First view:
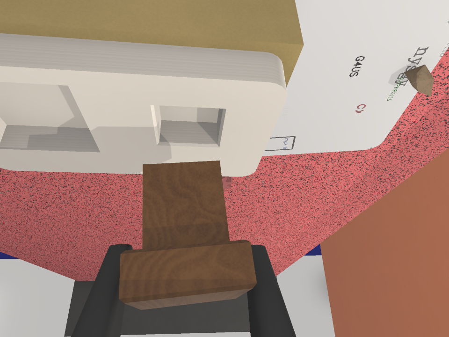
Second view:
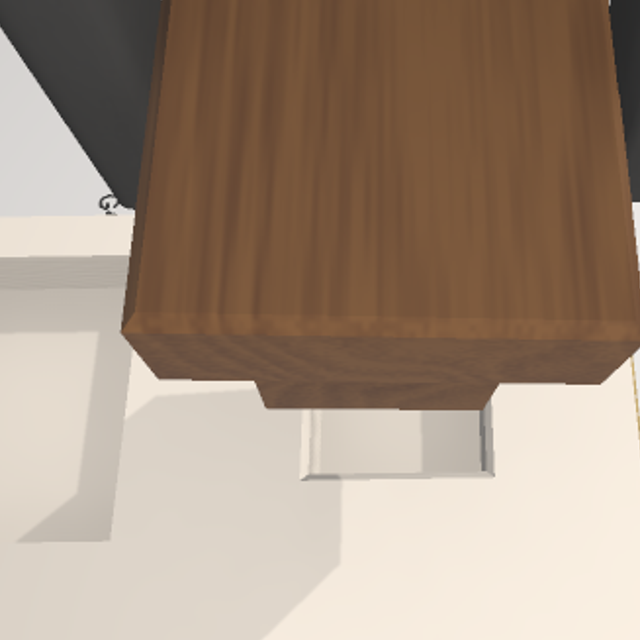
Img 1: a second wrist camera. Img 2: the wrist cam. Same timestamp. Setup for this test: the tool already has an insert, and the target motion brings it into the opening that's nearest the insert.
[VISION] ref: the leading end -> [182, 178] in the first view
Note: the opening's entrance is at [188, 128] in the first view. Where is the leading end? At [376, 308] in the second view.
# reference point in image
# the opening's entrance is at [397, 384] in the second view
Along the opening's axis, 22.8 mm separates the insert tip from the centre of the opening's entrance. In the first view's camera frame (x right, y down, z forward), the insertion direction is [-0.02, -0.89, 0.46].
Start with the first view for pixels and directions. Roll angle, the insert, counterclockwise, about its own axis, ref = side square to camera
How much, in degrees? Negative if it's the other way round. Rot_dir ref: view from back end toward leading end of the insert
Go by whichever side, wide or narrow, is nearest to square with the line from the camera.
-0.8
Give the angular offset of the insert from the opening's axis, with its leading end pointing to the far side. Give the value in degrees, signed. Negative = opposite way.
-0.2
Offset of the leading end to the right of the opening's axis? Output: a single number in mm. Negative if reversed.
-1.5
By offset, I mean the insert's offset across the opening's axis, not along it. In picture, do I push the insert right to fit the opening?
Yes
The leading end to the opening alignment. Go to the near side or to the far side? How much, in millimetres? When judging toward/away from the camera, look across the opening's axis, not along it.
2.5 mm to the far side
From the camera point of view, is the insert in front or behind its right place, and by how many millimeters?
In front, 2.5 mm
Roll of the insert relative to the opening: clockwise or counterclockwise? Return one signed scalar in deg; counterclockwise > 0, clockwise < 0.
0.0
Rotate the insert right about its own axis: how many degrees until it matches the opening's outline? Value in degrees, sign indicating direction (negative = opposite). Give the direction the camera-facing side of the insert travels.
0.0
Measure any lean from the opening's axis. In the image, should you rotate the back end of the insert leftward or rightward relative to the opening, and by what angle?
Leftward, 5.4°
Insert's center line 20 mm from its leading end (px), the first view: [185, 235]
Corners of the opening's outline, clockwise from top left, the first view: [153, 106], [223, 110], [217, 146], [159, 144]
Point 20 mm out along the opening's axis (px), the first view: [186, 174]
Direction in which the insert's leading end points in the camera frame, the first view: [-0.12, -0.89, 0.44]
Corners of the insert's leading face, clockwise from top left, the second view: [276, 212], [475, 218], [482, 410], [265, 408]
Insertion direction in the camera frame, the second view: [0.00, 0.34, 0.94]
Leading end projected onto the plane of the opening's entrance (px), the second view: [386, 367]
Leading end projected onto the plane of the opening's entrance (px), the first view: [184, 124]
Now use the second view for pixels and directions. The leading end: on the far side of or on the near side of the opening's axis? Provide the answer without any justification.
Far side
